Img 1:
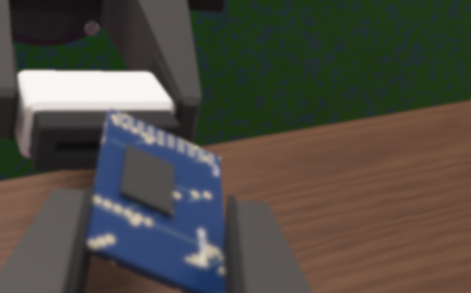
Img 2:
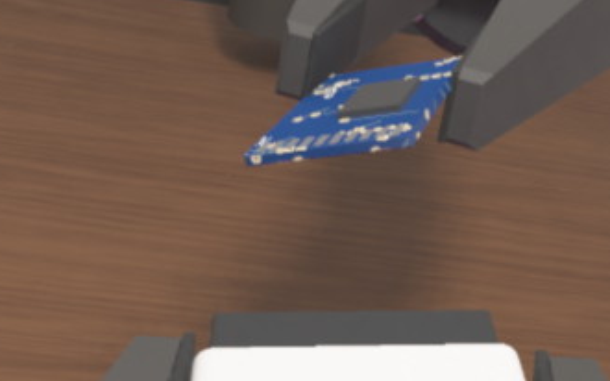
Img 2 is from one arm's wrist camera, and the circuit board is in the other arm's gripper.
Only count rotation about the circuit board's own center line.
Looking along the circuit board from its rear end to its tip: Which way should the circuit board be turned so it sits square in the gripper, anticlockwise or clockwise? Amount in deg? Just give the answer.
anticlockwise, 24°
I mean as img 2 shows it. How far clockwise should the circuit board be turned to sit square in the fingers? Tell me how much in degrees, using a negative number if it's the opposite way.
24
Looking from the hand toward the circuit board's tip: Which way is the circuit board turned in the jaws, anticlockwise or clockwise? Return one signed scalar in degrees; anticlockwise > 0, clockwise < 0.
-24
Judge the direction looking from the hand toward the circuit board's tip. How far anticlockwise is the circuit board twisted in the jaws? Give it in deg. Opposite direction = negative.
-24
